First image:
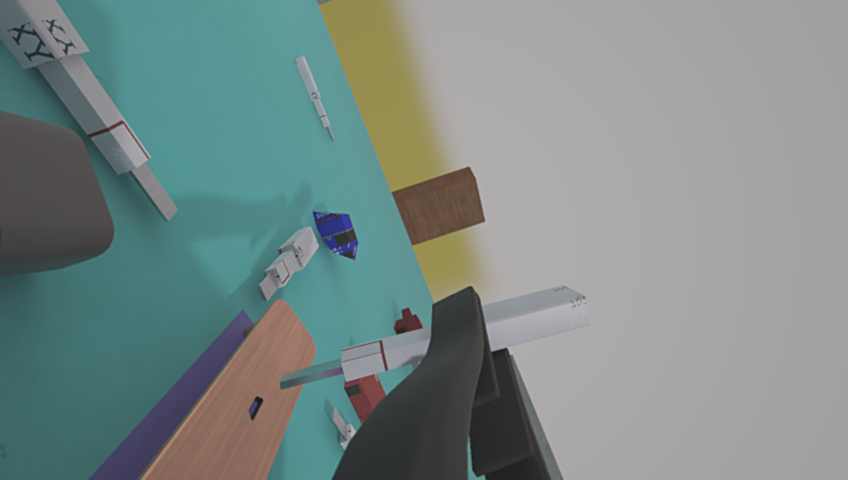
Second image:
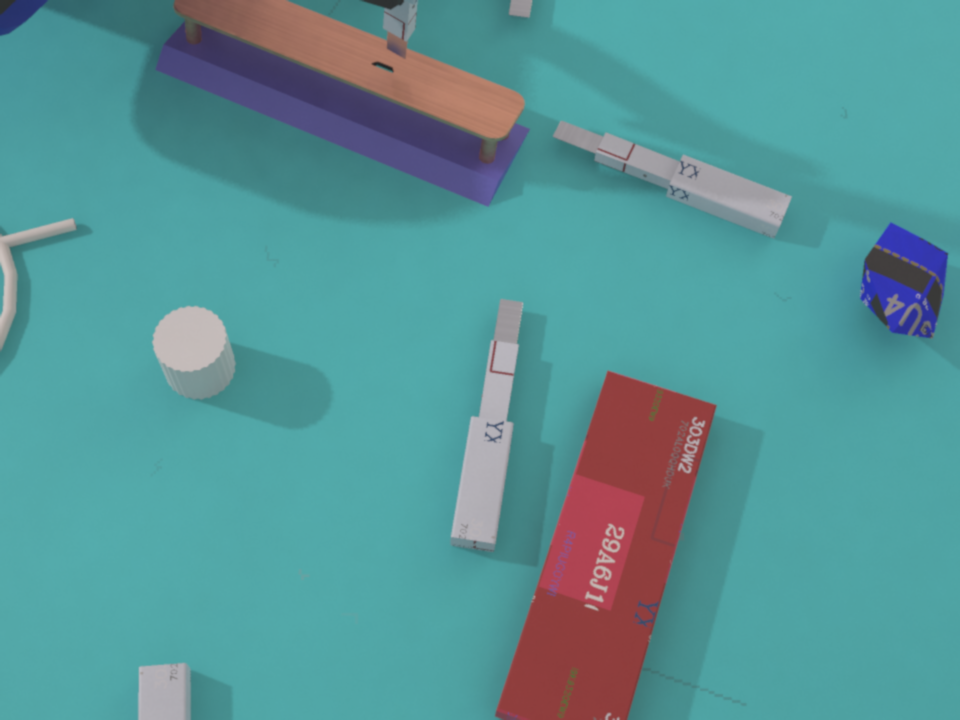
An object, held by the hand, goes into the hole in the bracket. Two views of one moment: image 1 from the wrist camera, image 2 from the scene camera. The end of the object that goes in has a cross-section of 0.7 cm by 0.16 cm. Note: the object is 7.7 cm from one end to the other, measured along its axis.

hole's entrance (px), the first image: [255, 406]
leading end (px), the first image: [282, 380]
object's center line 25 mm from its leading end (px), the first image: [383, 354]
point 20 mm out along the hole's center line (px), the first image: [328, 367]
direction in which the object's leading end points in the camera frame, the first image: [-0.97, 0.22, -0.13]
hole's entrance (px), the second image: [383, 66]
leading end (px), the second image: [397, 52]
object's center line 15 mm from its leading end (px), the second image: [399, 28]
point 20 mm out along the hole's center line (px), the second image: [387, 17]
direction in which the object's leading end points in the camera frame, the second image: [-0.10, 0.26, 0.96]
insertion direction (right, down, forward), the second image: [-0.11, 0.57, 0.81]
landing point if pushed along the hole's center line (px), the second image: [395, 68]
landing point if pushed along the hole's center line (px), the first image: [258, 393]
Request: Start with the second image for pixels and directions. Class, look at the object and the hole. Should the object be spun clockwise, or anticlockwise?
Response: anticlockwise
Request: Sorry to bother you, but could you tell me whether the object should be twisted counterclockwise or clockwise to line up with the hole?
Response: Counterclockwise
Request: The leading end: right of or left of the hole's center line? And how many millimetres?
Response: right, 3.9 mm
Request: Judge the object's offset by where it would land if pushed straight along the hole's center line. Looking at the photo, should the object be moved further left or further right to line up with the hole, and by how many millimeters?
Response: Further left, 3.9 mm
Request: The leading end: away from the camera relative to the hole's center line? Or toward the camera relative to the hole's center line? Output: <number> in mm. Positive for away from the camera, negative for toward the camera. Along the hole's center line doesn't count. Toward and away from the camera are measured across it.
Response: -0.5
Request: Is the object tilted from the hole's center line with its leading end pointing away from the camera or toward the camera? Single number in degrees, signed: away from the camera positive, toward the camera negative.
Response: +20
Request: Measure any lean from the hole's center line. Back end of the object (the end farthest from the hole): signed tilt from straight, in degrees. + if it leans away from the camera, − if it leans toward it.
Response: -20°
